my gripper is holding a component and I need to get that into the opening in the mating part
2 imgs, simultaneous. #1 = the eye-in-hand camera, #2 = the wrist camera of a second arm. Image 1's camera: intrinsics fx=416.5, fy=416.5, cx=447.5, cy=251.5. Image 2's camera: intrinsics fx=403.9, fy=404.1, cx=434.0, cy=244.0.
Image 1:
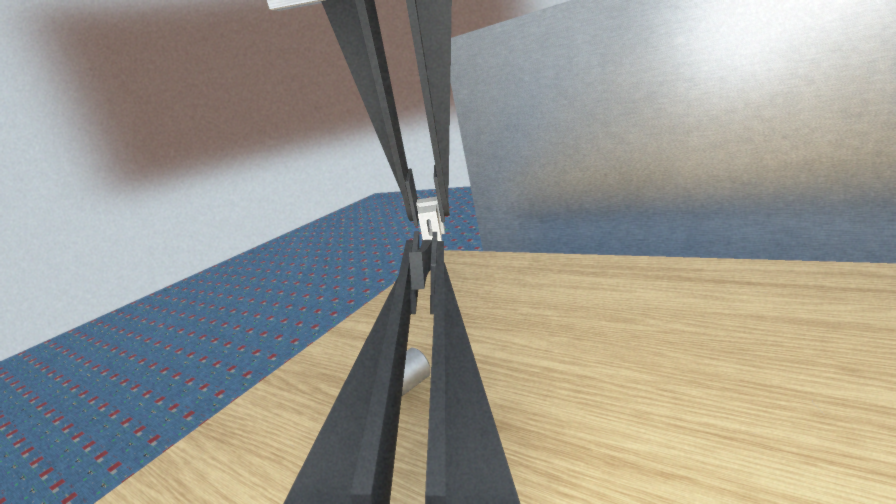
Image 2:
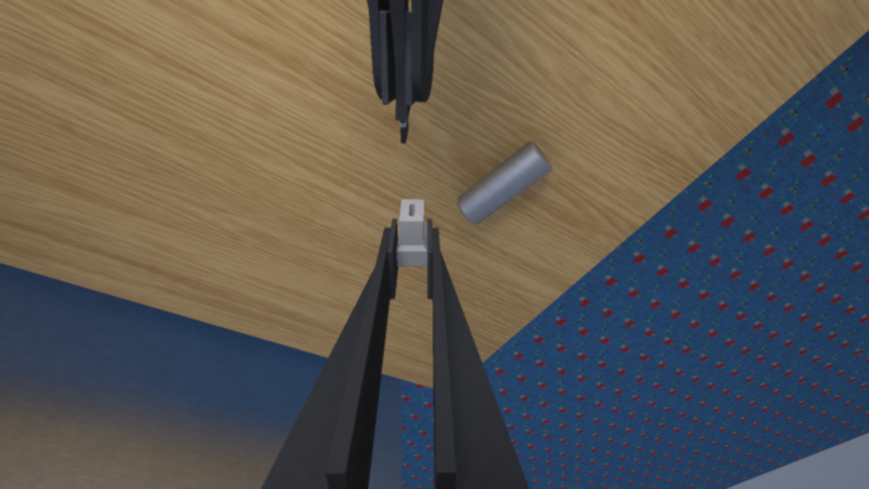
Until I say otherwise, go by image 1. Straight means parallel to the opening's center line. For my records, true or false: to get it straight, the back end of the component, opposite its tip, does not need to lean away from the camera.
False
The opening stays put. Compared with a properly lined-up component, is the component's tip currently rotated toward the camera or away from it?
The tip is rotated 15° away from the camera.
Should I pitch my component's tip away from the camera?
No.
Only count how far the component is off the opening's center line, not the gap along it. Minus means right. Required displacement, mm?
1.7 mm
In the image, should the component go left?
Yes
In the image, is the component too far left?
No
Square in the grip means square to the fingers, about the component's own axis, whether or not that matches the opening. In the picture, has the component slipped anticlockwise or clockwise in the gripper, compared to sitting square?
anticlockwise
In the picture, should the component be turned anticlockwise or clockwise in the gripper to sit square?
clockwise
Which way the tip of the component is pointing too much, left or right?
It points too much to the right.
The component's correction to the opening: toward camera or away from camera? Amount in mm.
Away from camera, 0.9 mm.
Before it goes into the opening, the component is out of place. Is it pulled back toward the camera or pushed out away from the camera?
Pulled back
